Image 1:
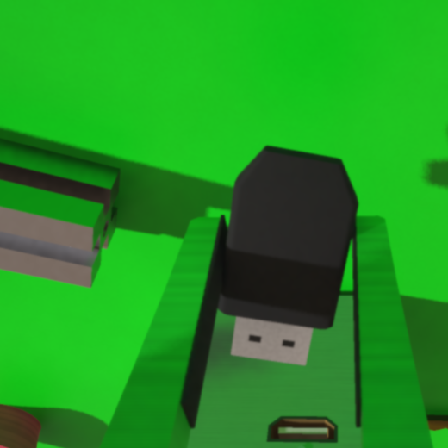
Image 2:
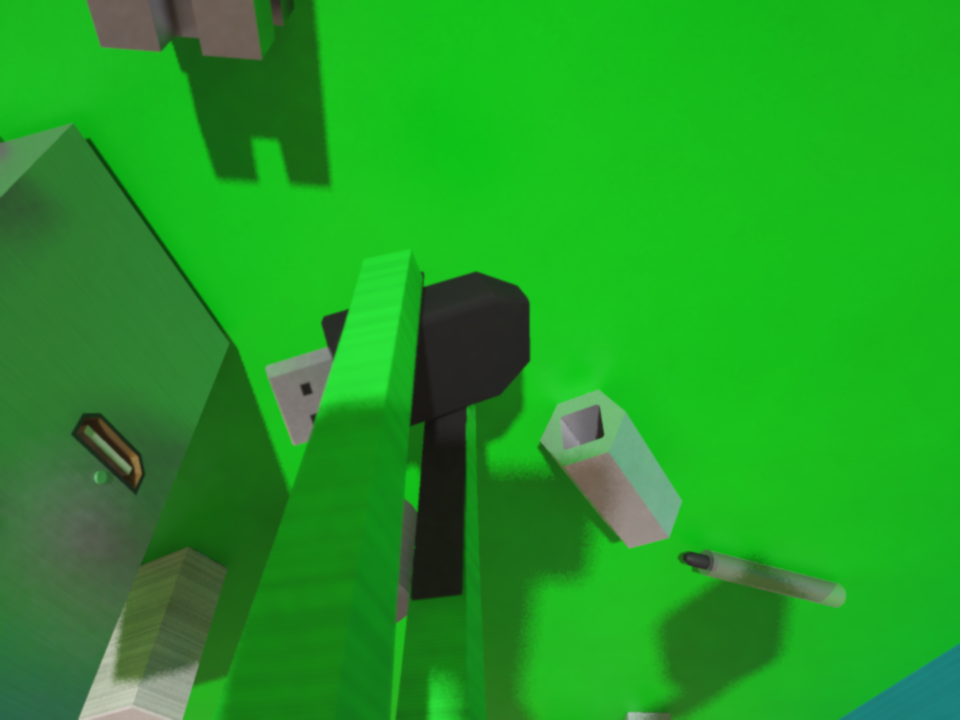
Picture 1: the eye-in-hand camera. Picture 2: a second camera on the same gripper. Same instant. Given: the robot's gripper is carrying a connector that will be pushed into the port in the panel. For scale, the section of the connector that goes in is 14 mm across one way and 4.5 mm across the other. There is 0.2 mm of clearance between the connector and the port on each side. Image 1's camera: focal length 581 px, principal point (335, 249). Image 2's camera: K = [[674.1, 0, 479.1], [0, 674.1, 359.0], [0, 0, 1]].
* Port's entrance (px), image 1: (302, 429)
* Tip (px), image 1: (269, 354)
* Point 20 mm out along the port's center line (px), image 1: (297, 381)
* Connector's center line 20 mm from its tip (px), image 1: (285, 258)
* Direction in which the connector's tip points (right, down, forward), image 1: [-0.19, 0.92, 0.35]
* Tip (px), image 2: (278, 403)
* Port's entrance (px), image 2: (113, 450)
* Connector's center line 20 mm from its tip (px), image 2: (410, 361)
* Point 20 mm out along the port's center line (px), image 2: (227, 430)
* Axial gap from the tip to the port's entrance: 30.9 mm
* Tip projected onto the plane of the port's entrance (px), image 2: (91, 436)
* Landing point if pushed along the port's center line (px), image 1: (282, 432)
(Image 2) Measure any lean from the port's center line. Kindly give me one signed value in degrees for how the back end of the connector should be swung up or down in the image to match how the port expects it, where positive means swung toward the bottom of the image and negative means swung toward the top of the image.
+9°
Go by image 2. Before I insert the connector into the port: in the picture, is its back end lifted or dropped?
Lifted
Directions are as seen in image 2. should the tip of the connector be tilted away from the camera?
yes
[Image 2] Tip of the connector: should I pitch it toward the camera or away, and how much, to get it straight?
Away, 25°
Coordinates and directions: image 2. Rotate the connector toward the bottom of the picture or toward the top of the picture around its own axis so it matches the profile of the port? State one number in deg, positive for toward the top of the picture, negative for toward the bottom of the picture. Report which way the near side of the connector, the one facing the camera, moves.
1
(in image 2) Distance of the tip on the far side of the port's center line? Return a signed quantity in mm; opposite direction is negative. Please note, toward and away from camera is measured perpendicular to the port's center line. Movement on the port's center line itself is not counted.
-3.9
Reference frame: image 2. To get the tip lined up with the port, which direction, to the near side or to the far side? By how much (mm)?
Far side, 3.9 mm
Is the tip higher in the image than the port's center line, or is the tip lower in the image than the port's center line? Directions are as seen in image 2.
Higher
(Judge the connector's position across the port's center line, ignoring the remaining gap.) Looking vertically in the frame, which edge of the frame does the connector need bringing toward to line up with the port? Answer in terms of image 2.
The bottom edge
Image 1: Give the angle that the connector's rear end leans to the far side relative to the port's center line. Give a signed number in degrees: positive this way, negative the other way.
22
